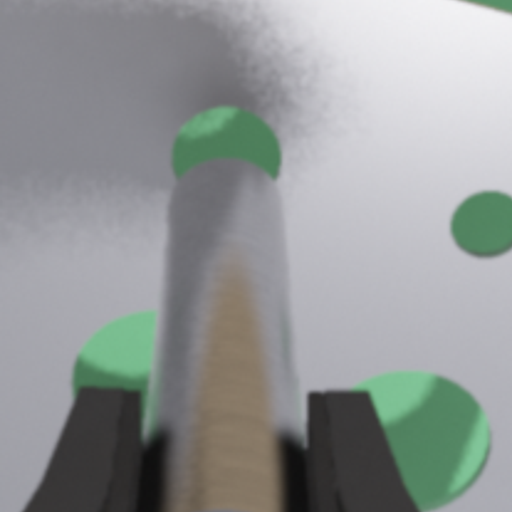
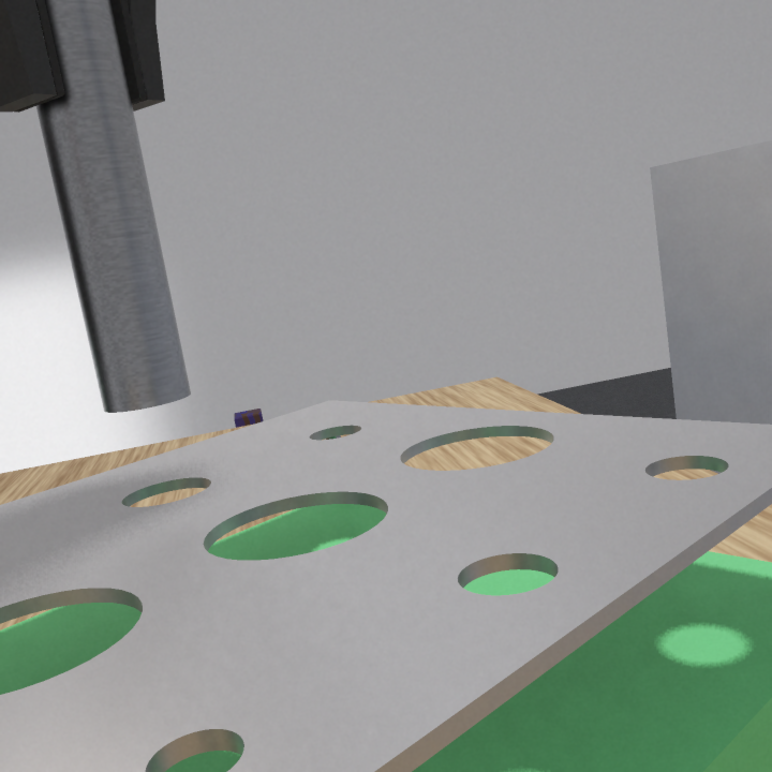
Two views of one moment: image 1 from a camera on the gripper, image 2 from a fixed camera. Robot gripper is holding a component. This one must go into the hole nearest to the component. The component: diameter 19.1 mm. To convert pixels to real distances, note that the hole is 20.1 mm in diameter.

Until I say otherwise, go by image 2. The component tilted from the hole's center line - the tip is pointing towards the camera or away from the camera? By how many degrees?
0°
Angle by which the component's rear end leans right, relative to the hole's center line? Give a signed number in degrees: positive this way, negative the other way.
0
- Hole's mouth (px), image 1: [226, 159]
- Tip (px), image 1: [226, 210]
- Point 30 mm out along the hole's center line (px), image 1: [225, 235]
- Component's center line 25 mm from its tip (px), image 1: [225, 285]
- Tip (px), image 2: [147, 401]
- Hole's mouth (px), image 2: [167, 491]
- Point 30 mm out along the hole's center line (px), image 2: [139, 362]
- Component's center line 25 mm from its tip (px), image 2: [124, 290]
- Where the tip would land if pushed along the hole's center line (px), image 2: [167, 491]
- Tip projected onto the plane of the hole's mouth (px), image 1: [226, 159]
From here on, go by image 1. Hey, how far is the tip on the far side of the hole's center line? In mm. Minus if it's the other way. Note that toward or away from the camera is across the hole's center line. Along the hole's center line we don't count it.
0.0
